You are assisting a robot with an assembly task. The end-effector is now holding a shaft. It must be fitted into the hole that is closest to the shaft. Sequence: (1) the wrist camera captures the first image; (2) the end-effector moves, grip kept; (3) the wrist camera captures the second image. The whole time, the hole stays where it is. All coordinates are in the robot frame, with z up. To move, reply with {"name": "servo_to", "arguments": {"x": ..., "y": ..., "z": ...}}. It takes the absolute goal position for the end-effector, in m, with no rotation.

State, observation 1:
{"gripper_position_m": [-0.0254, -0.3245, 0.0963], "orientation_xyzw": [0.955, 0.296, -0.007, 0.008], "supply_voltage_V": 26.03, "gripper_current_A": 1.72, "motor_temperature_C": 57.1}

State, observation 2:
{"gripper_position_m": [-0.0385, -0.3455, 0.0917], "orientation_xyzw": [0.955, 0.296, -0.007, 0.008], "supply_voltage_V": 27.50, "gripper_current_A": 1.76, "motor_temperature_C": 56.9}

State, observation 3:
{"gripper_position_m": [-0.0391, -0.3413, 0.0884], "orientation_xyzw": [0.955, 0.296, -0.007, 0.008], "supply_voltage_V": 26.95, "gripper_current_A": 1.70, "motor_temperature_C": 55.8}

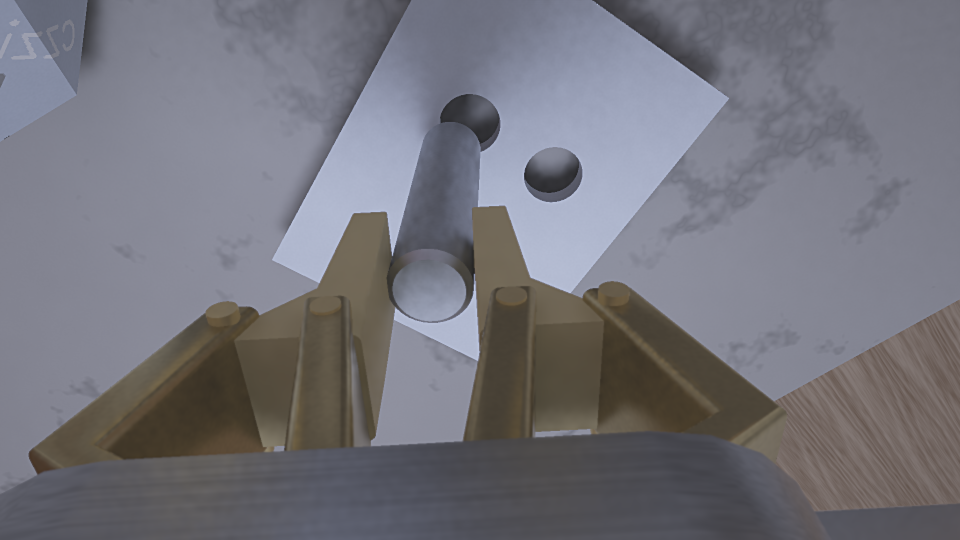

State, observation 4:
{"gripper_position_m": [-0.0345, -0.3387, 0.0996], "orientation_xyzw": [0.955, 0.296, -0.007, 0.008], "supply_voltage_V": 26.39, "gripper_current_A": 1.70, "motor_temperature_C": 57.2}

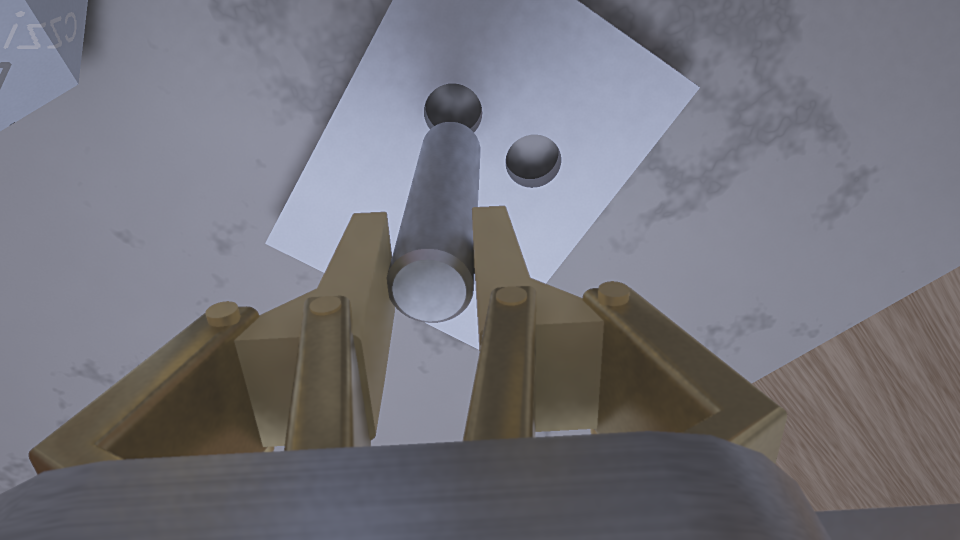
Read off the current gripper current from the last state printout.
1.70 A
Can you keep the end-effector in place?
{"name": "servo_to", "arguments": {"x": -0.0345, "y": -0.3387, "z": 0.0996}}
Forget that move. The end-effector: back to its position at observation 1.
{"name": "servo_to", "arguments": {"x": -0.0254, "y": -0.3245, "z": 0.0963}}
